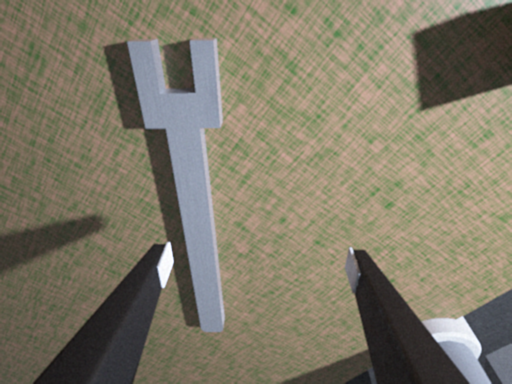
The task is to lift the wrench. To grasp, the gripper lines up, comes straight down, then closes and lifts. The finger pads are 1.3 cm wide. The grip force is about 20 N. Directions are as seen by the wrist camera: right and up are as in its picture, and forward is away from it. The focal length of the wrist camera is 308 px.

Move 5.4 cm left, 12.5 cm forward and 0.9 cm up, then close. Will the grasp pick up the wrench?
Yes.

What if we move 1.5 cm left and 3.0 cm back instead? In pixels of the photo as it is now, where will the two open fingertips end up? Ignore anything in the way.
(111, 267) and (331, 274)

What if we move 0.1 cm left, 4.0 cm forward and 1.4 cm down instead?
(187, 261) and (325, 265)
